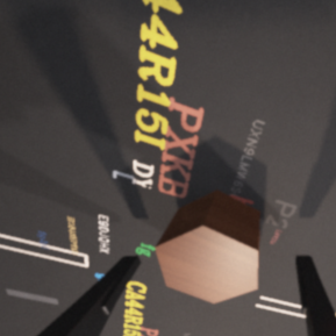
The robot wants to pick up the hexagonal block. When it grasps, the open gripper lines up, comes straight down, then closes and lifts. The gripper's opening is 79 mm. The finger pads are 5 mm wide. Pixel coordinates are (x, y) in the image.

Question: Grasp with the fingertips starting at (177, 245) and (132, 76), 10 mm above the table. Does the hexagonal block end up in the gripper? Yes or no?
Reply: No
